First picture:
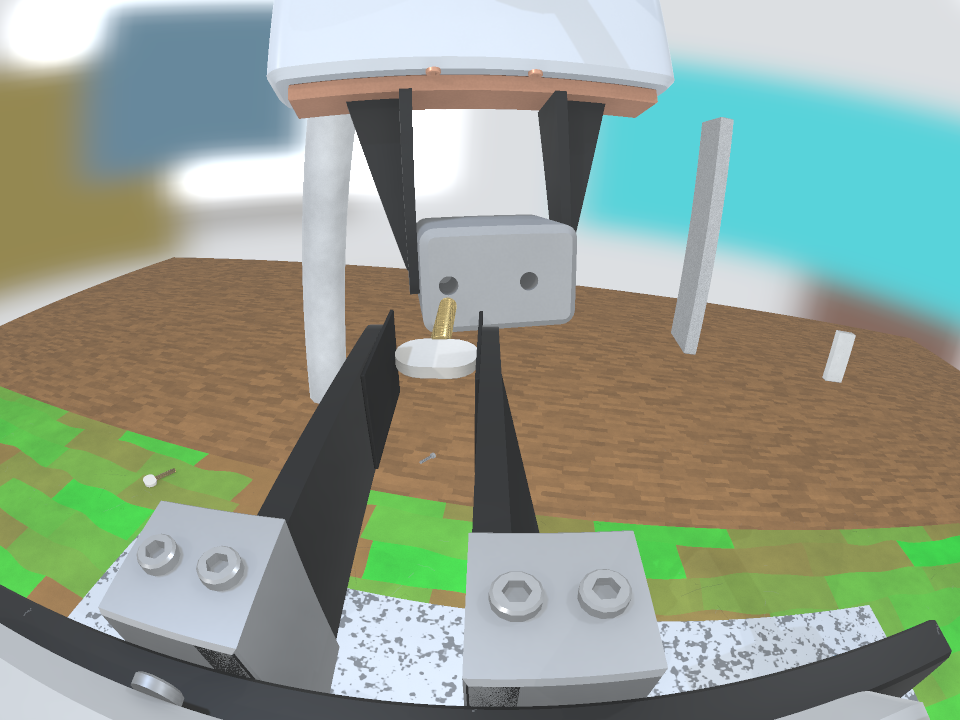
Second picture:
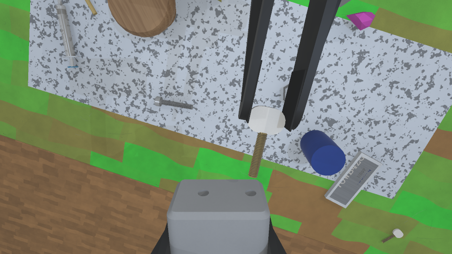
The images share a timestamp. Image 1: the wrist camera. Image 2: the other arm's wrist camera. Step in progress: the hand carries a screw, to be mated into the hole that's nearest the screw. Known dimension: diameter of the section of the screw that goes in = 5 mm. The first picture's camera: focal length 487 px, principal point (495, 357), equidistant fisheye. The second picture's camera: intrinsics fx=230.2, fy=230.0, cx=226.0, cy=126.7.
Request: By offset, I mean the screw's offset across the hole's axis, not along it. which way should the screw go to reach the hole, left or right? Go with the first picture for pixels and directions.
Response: right
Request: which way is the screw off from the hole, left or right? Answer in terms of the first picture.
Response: left
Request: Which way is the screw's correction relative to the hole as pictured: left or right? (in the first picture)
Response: Right
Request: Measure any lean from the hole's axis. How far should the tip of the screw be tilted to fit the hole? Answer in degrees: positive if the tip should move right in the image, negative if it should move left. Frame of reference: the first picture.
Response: -11°
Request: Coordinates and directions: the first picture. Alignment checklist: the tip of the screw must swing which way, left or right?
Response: left
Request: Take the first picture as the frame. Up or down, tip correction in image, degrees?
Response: Down 8°
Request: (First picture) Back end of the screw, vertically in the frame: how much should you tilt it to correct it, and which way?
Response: 8°, up
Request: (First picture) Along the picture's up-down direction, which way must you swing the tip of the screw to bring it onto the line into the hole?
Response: Downward
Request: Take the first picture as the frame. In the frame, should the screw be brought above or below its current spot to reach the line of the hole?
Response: Above
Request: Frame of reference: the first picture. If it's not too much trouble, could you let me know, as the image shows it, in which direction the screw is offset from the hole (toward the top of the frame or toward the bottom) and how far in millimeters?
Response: Toward the bottom of the frame, 3.9 mm
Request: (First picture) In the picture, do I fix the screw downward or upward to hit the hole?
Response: Fix it upward in the picture.
